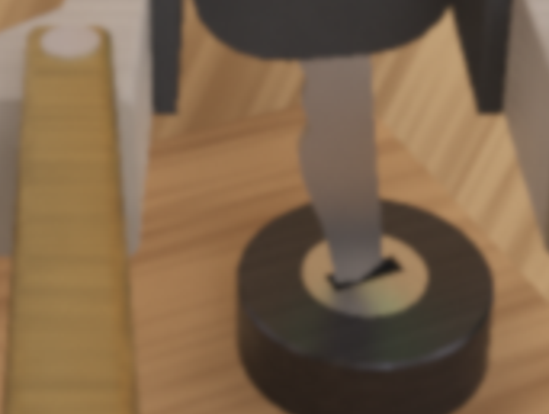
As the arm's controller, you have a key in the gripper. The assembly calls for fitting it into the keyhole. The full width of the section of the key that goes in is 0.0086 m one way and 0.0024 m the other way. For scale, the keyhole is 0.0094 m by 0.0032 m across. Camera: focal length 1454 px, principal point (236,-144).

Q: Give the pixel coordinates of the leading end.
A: (346,273)
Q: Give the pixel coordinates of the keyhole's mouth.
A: (364,273)
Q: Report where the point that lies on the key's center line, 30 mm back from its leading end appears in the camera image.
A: (330,74)
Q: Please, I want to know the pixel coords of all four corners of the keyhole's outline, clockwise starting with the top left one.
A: (323,275), (393,254), (406,270), (335,292)
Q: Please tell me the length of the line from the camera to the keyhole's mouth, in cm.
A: 18.0 cm
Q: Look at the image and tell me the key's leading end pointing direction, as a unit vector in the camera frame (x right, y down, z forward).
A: [0.09, 0.85, 0.51]
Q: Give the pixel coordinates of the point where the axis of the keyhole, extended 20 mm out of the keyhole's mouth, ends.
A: (369,131)
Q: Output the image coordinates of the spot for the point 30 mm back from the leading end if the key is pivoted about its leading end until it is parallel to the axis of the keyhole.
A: (352,52)
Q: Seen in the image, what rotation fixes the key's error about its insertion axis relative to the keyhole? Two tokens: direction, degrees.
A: anticlockwise 23
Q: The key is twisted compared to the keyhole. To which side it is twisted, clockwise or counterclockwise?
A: Clockwise
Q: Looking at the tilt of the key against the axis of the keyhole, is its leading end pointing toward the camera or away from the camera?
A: Away
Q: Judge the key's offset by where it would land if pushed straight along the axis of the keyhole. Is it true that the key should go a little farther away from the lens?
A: Yes
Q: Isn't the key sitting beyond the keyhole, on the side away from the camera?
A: No
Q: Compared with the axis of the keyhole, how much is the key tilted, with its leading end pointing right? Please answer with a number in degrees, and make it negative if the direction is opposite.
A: 4
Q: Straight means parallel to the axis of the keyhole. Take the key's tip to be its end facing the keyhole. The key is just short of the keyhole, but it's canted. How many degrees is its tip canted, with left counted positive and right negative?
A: -4°
